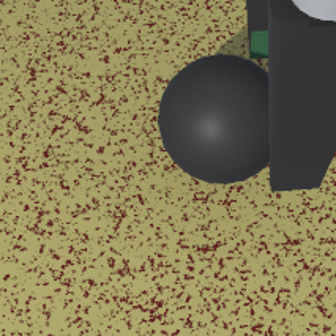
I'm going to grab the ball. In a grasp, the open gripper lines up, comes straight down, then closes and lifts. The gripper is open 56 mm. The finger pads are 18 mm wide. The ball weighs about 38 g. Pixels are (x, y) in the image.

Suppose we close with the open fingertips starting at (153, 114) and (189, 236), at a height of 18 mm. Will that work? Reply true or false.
false
